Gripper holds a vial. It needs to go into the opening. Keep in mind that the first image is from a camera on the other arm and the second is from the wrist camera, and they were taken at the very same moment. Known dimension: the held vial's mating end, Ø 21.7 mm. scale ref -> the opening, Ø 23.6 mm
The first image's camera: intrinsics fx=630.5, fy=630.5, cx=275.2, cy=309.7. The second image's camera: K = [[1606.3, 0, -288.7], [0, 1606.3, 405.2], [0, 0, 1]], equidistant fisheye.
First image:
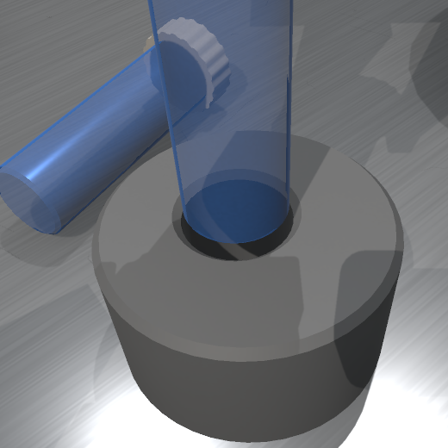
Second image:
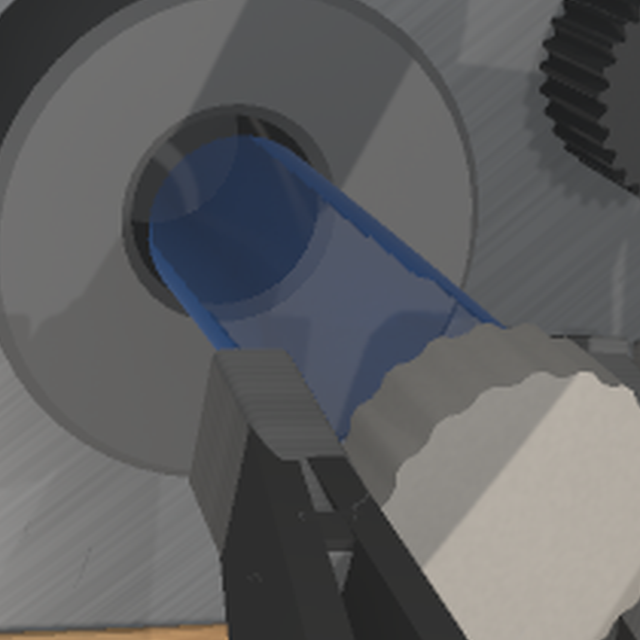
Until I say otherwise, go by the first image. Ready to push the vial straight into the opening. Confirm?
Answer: Yes. It's lined up and straight, so slide it straight in.
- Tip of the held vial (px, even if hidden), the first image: (236, 207)
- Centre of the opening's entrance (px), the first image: (236, 212)
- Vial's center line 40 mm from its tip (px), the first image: (222, 17)
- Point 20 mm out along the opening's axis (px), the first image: (230, 132)
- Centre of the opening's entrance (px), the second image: (230, 215)
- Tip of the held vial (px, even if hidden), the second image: (234, 223)
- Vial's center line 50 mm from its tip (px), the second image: (399, 395)
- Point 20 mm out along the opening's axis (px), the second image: (285, 272)
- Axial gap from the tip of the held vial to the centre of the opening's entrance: 1.8 mm
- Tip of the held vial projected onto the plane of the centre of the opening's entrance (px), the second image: (230, 218)
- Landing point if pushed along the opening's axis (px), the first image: (236, 213)

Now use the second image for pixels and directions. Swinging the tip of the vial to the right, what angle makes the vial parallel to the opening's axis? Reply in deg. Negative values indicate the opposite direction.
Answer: 0
